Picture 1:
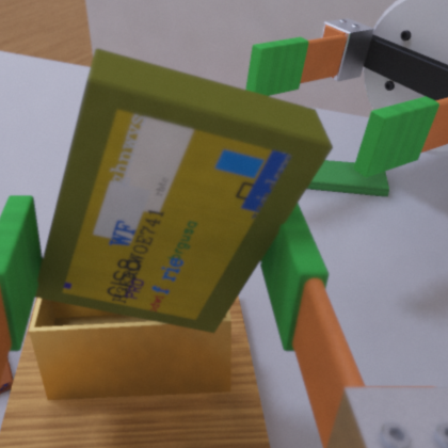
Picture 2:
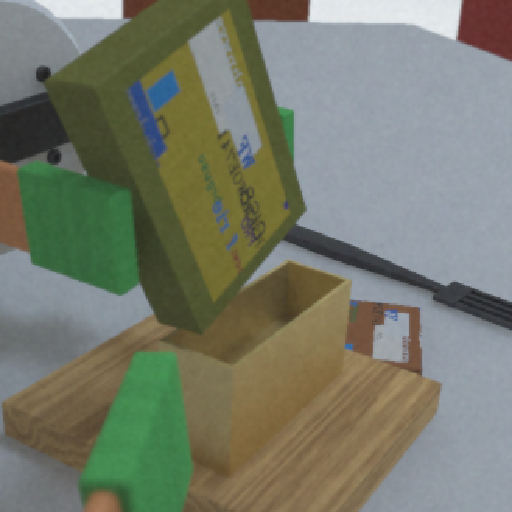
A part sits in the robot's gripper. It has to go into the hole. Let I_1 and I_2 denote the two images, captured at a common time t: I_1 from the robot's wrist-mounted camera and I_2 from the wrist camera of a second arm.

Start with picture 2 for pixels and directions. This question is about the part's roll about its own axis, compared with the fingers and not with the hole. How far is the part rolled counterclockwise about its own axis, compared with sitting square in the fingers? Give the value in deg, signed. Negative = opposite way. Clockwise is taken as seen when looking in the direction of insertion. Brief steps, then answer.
Across its leading end, its midline runs from (182, 329) to (285, 209)
Square in the fingers, that would run from (184, 329) to (283, 209)
So it's rolled about 1° clockwise
Answer: -1
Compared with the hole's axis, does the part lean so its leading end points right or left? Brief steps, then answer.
Leading end at (237, 264)
50 mm back along its center line: (178, 106)
If it were straight, that would be at (244, 84)
The difference has a component of 62.9 px left
At about 4.21 px/mm, that's 62.9 / 4.21 = 14.9 mm
Its back end leans asin(14.9 / 50) = 17° that way, so its leading end points right
Answer: Right
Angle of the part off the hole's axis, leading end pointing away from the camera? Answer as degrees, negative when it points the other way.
14
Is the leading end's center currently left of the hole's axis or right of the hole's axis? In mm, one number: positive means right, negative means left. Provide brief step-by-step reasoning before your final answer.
Leading end at (237, 264), hole at (264, 307)
Gap along the axis ≈ 10.3 mm
Pushed straight in, it lands at (236, 297)
Its miss has a component of 28.3 px left
Scale that way ≈ 3.64 px/mm
Offset = 28.3 / 3.64 = 7.8 mm
Answer: -7.8
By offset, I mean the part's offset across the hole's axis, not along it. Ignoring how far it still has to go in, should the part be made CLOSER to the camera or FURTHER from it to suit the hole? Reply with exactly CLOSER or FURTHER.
CLOSER
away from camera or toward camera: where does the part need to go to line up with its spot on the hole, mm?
toward camera, 4.8 mm
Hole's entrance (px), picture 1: (130, 297)
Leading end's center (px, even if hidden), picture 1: (127, 295)
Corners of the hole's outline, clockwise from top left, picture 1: (46, 279), (218, 270), (226, 317), (33, 327)
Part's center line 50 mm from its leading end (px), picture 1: (181, 167)
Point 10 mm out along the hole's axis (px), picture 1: (127, 273)
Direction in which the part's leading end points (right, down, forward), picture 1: [-0.28, 0.78, 0.56]
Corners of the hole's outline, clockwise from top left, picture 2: (165, 339), (289, 261), (346, 280), (232, 365)
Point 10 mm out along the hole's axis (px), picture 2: (266, 274)
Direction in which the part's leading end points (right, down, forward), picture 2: [0.17, 0.75, 0.64]
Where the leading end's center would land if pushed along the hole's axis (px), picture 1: (130, 320)
